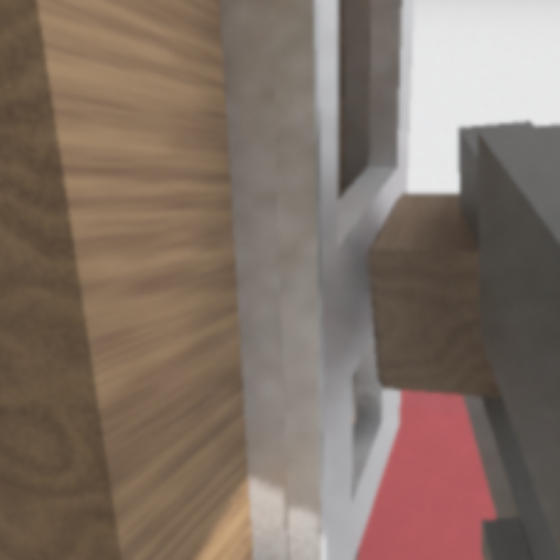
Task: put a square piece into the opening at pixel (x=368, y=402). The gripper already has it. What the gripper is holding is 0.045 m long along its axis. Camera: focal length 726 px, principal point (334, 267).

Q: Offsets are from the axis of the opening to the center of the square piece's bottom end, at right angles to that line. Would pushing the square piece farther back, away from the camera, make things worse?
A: No
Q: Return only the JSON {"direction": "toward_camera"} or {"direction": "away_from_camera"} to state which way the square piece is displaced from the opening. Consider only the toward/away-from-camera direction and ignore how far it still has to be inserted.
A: {"direction": "toward_camera"}
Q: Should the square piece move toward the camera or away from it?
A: away
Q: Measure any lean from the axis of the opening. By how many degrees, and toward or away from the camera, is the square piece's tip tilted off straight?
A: 2.2 degrees, away from the camera.
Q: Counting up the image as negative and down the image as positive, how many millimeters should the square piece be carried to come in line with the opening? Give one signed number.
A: +21.5 mm
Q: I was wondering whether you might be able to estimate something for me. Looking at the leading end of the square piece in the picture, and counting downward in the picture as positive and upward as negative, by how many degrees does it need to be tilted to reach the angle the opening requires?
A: -3.7°
